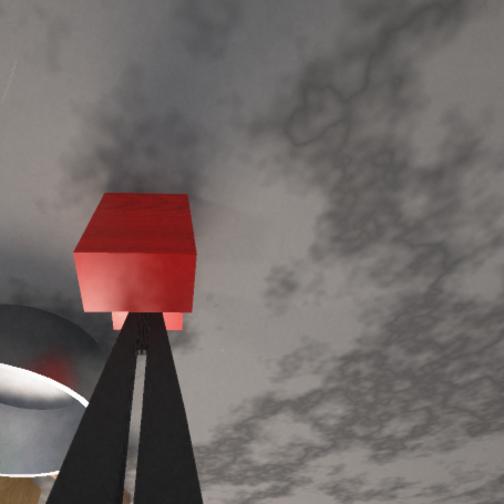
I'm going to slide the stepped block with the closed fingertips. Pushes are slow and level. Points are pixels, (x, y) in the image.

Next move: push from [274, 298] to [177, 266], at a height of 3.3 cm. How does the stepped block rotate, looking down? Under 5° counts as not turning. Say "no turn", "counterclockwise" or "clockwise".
counterclockwise
